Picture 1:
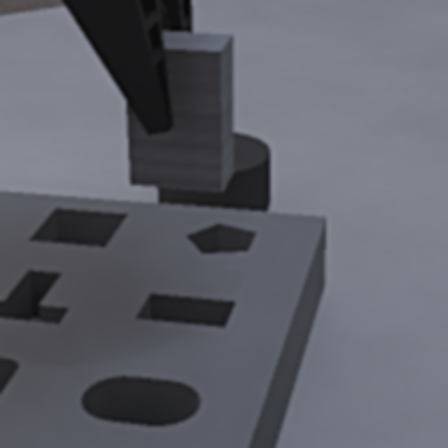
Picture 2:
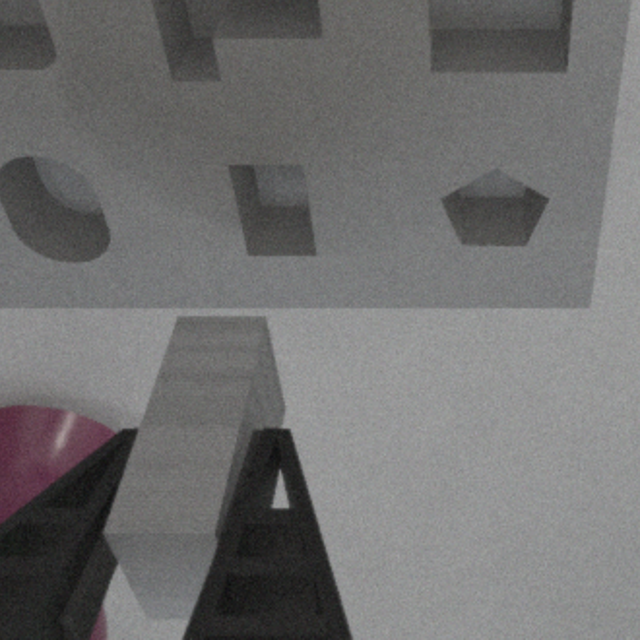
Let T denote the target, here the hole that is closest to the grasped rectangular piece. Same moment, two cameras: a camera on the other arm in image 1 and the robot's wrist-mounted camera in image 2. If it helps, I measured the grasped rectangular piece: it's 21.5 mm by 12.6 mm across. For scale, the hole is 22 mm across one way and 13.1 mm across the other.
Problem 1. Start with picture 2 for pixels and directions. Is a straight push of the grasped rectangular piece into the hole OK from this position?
Yes. It's lined up and straight, so guide it straight in.
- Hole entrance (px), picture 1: [186, 310]
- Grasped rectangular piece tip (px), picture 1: [182, 177]
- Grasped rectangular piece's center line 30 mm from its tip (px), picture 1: [179, 51]
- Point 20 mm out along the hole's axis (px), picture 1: [184, 235]
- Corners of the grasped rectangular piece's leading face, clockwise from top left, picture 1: [144, 164], [234, 170], [222, 192], [129, 185]
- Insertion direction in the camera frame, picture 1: [0.02, 0.90, 0.43]
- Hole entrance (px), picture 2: [274, 212]
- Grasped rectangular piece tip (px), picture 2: [234, 364]
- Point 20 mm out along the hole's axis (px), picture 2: [253, 293]
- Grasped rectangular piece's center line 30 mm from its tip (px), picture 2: [184, 558]
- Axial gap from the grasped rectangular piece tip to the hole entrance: 35 mm
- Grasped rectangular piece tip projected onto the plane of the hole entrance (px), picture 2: [274, 212]
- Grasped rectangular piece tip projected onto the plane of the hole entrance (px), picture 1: [186, 310]
